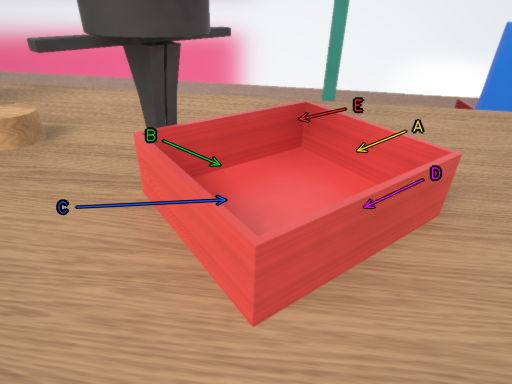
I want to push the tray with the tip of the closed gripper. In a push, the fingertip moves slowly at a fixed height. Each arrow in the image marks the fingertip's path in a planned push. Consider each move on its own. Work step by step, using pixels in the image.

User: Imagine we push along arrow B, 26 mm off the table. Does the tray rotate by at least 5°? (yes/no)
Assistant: Center of mass: [287, 184]
Path: [163, 140] to [219, 164]
Looking along the push, its line passes 25 mm right of the center of mass.
Pushing on the right turns it counterclockwise.
Answer: yes

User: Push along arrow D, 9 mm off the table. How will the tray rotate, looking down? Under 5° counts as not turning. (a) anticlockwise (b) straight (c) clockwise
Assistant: Center of mass: [287, 184]
Path: [422, 179] to [364, 207]
Looking along the push, its line passes 40 mm left of the center of mass.
Pushing on the left turns it clockwise.
Answer: c

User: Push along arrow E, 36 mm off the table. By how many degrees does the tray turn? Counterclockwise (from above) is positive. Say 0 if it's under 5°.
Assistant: Center of mass: [287, 184]
Path: [345, 109] to [299, 119]
Looking along the push, its line passes 47 mm right of the center of mass.
Pushing on the right turns it counterclockwise.
Answer: 11
